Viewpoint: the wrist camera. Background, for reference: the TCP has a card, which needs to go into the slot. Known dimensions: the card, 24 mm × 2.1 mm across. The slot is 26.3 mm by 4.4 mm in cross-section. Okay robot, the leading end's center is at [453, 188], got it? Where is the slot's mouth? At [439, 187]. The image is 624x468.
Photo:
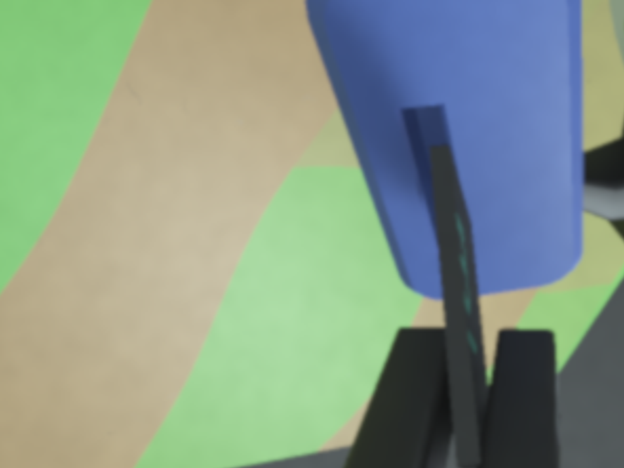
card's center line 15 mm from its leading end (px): [464, 310]
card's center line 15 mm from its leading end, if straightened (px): [461, 291]
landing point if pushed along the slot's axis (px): [451, 164]
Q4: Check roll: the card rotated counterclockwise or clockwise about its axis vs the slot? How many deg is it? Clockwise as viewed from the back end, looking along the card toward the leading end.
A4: 0°
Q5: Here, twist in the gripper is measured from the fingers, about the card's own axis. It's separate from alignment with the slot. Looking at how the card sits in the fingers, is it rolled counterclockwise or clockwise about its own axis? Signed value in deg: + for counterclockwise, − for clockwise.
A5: -5
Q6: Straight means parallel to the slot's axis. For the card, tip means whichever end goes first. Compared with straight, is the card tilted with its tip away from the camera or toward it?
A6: It's tilted with its tip toward the camera.
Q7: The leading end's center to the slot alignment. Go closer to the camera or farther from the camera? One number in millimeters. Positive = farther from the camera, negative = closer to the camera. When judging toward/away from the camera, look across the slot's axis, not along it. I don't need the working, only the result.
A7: 4.0
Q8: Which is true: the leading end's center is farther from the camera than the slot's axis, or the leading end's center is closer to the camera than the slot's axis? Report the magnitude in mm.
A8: 4.0 mm closer
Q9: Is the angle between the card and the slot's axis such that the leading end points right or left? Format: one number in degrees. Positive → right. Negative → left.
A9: -1
